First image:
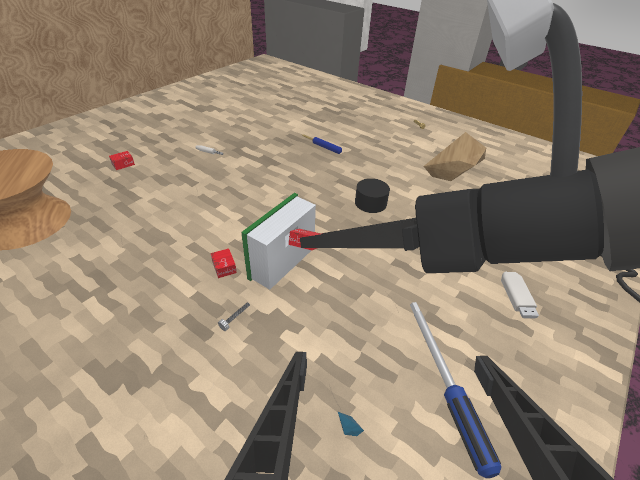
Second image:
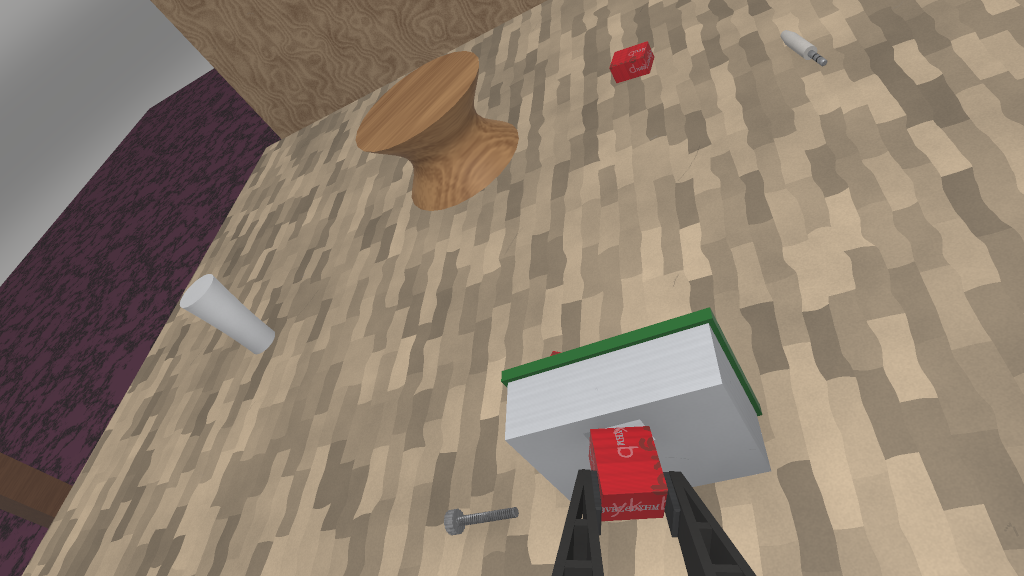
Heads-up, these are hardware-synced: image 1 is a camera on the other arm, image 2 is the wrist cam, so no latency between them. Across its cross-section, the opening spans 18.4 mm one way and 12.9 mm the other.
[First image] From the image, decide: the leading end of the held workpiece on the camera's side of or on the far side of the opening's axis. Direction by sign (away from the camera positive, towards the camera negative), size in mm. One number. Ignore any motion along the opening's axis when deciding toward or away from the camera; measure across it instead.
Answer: -0.9

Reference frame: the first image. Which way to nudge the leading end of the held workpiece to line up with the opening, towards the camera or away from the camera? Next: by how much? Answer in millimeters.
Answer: away, 0.9 mm

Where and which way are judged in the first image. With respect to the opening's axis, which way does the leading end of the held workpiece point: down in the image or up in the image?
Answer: down

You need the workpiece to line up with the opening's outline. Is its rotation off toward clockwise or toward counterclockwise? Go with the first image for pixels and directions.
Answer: It's off toward clockwise.

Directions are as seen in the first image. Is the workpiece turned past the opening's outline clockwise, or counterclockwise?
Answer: clockwise
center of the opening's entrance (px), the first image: (291, 236)
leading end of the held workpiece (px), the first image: (293, 236)
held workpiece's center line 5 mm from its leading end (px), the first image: (298, 237)
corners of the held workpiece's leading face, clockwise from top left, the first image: (289, 231), (299, 228), (297, 241), (288, 244)
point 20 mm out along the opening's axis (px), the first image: (310, 245)
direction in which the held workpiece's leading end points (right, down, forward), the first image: [-0.90, -0.21, 0.37]
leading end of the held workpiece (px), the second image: (618, 440)
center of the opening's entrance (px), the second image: (619, 436)
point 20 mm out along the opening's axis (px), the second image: (624, 499)
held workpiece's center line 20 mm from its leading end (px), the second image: (631, 496)
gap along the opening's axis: 2.1 mm
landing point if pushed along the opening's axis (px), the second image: (617, 434)
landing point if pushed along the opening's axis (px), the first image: (291, 235)

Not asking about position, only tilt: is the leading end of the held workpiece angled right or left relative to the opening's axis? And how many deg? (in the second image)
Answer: left, 6.6 deg

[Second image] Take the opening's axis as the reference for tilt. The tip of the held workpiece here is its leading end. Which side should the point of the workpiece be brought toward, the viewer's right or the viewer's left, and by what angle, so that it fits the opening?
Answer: The viewer's right, 6.6°

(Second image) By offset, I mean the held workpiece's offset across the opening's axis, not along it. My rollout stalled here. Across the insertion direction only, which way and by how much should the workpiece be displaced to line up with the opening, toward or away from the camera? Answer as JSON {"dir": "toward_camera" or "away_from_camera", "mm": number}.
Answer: {"dir": "away_from_camera", "mm": 1.2}

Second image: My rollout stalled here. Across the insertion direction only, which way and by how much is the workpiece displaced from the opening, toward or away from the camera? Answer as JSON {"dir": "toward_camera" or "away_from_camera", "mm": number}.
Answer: {"dir": "toward_camera", "mm": 1.2}
